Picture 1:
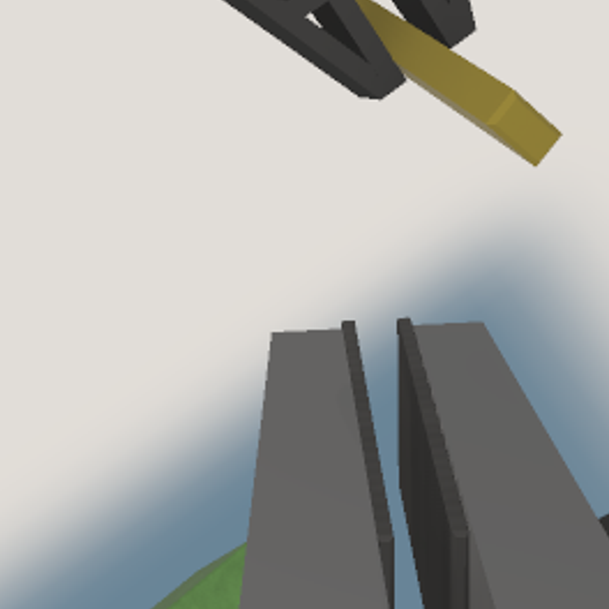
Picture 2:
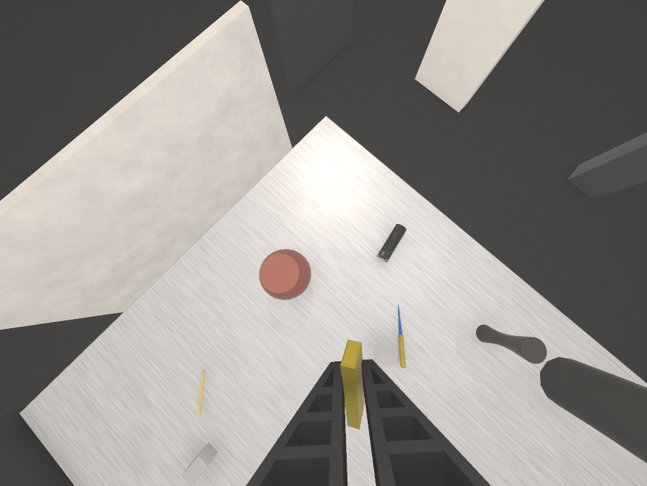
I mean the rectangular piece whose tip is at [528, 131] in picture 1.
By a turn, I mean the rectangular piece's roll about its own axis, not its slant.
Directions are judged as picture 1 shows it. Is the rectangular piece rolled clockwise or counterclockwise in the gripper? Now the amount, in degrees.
18° counterclockwise
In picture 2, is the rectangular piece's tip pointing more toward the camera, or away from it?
away
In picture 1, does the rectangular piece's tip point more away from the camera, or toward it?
toward
